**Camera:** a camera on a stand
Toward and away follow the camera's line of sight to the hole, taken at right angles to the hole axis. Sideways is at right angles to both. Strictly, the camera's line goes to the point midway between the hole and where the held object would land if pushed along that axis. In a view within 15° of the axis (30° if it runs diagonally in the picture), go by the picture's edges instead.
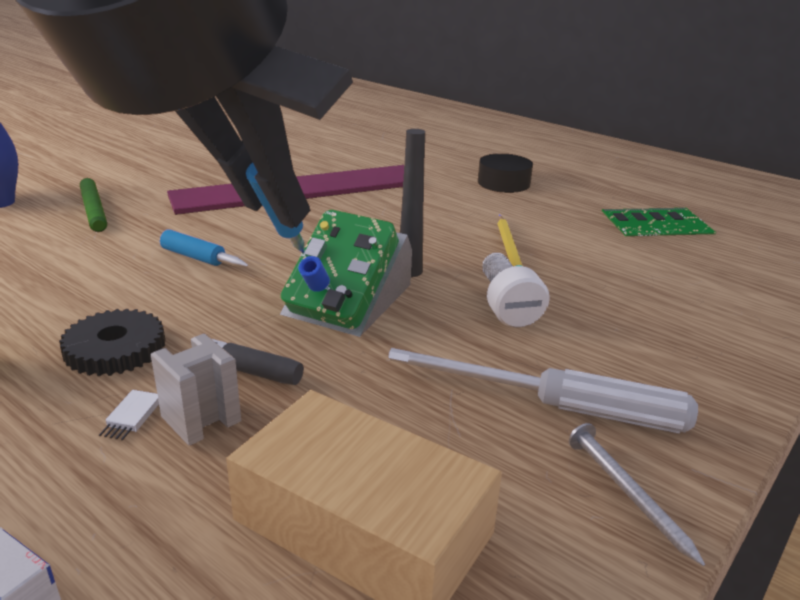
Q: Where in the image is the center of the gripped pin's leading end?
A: (303, 253)
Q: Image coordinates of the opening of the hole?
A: (309, 265)
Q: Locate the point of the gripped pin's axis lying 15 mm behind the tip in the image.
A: (295, 236)
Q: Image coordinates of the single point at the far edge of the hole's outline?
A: (306, 260)
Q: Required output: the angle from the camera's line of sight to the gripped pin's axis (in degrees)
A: 36°
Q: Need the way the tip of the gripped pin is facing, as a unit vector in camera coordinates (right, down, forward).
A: [0.16, 0.47, 0.87]
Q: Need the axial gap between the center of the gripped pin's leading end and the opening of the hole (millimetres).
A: 8.9 mm
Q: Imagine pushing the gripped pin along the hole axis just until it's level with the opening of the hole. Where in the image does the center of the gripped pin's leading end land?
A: (308, 262)
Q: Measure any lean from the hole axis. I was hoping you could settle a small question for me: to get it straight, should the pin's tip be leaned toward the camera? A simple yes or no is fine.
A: Yes
